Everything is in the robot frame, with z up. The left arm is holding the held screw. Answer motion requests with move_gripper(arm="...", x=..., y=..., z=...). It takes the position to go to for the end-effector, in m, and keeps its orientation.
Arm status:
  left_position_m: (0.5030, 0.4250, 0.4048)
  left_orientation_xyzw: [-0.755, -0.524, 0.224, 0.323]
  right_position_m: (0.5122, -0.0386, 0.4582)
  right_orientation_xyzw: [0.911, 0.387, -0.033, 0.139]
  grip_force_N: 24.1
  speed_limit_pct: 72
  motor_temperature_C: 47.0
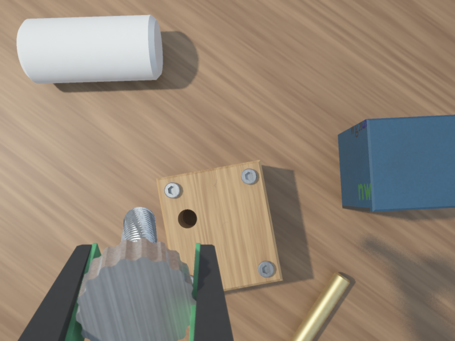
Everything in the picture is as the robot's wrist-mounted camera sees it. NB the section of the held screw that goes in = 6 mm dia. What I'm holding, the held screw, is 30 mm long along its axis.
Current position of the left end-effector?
(0.5030, 0.4250, 0.4048)
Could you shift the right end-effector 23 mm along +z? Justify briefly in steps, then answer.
Now at (0.5122, -0.0386, 0.4582)
Move by (0.0000, 0.0000, 0.0230)
x: 0.5122 + 0.0000 = 0.5122
y: -0.0386 + 0.0000 = -0.0386
z: 0.4582 + 0.0230 = 0.4812
Answer: move_gripper(arm="right", x=0.5122, y=-0.0386, z=0.4812)
